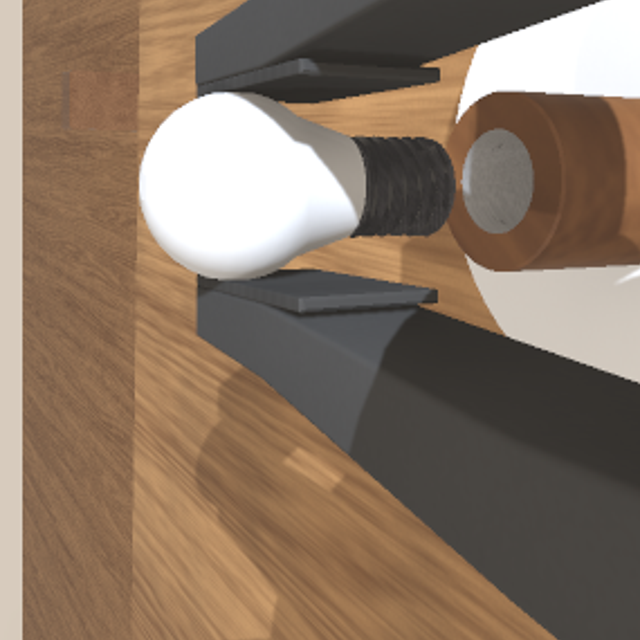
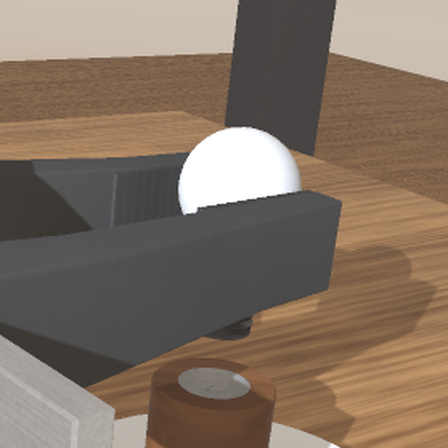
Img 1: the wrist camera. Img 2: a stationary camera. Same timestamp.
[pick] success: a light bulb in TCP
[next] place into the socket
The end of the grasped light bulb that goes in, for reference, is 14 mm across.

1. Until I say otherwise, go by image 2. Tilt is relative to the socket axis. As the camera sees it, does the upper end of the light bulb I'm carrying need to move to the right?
No
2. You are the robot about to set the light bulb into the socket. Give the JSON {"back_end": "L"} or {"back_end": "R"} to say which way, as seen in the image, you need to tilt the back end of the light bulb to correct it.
{"back_end": "L"}
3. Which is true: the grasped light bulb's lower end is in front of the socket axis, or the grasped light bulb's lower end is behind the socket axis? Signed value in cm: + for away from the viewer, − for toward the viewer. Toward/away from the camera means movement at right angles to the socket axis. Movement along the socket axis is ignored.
+0.05
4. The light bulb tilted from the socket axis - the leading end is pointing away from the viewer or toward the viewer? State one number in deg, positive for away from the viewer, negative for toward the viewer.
-2
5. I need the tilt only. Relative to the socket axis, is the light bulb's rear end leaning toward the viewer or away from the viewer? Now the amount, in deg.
away, 2°
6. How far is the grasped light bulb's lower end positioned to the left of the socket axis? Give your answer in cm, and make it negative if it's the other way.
+0.06
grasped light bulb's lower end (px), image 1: (428, 186)
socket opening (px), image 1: (495, 181)
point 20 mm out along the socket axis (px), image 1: (380, 181)
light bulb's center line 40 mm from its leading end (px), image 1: (151, 186)
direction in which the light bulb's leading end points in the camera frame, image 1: [0.93, -0.01, 0.38]
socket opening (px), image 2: (214, 382)
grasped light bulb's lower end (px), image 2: (217, 328)
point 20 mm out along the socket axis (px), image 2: (224, 293)
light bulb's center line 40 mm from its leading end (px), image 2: (248, 134)
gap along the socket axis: 1.21 cm
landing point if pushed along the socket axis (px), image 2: (211, 381)
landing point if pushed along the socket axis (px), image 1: (496, 186)
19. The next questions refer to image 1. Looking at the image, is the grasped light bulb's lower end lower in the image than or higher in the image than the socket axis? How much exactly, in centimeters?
lower, 0.07 cm
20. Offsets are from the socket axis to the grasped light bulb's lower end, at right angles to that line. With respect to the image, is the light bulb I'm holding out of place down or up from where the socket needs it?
down
